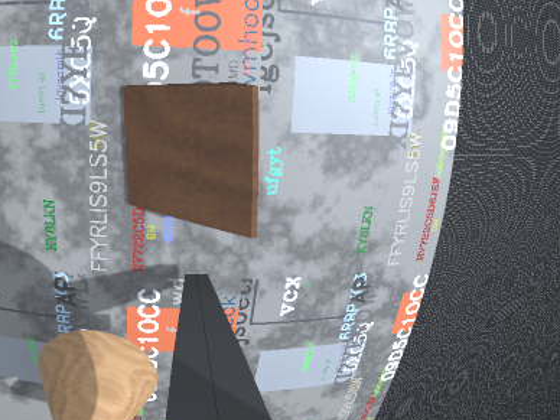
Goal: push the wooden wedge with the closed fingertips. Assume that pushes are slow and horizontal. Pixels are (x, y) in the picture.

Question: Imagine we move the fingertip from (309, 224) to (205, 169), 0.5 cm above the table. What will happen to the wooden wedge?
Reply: It slides, and turns clockwise by about 25° (seen from above).
